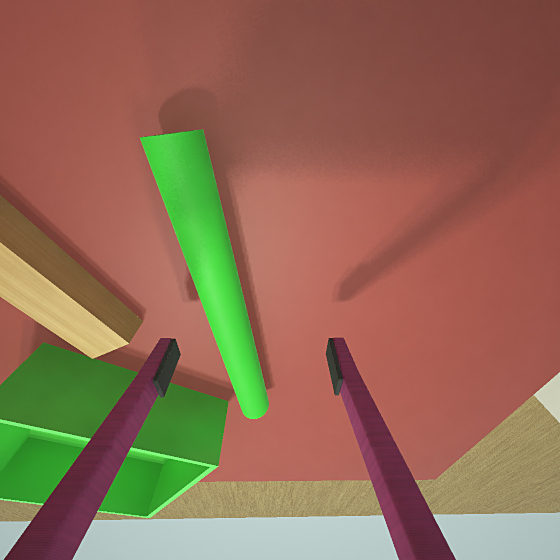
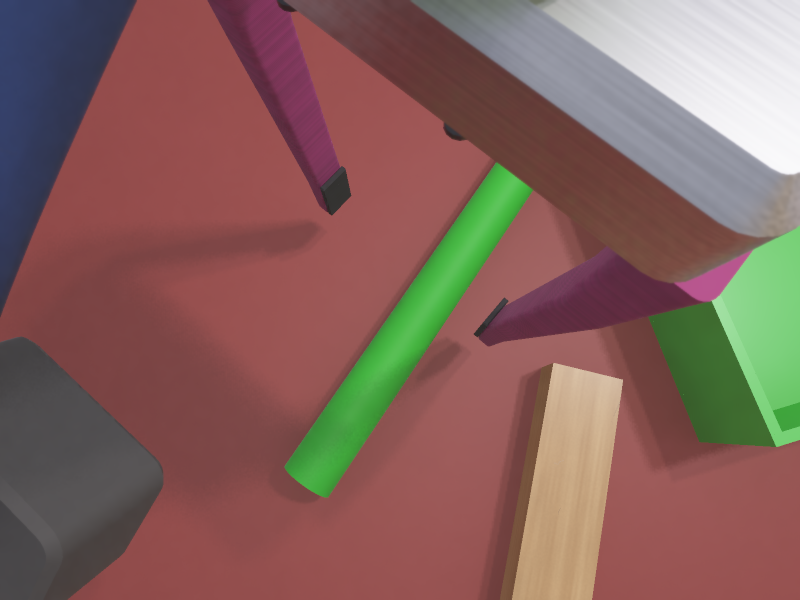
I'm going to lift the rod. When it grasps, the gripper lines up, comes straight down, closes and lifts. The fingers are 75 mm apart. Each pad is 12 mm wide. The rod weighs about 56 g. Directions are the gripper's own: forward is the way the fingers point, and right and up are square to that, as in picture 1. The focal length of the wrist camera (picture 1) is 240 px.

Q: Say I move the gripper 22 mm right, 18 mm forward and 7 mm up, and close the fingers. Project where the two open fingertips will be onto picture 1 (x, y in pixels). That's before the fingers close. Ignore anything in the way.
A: [226, 310] and [361, 310]

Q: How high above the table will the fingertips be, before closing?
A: 8 mm

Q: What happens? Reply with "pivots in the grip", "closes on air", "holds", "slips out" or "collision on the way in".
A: collision on the way in

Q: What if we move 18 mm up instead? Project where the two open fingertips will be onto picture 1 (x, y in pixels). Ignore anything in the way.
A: [170, 320] and [331, 320]
